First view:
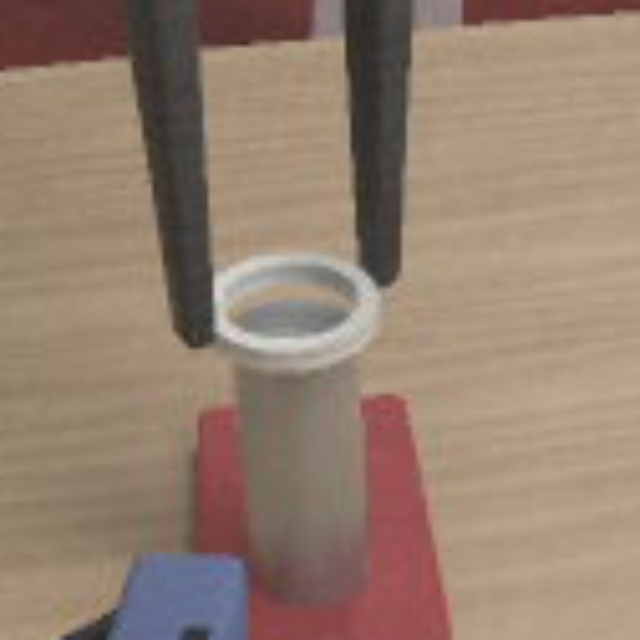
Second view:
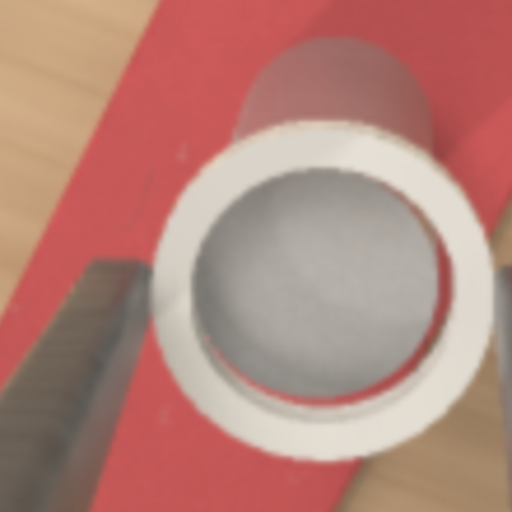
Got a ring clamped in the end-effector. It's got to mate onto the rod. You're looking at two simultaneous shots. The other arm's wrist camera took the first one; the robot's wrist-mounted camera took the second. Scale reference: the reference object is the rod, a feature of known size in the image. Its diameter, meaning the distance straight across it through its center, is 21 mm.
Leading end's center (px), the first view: [291, 321]
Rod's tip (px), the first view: [294, 330]
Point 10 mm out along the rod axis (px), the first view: [290, 275]
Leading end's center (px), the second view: [324, 283]
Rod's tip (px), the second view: [314, 283]
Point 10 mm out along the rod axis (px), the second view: [308, 325]
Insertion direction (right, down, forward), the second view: [0.02, -0.26, 0.96]
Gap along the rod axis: 2 mm
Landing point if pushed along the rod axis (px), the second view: [325, 274]
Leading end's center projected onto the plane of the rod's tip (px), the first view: [291, 334]

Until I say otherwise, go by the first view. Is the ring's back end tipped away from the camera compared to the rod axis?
No

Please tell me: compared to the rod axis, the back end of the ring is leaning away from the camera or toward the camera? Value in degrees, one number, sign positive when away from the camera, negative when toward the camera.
-4

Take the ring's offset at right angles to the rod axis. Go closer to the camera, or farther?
Farther.

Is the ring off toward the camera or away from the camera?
toward the camera
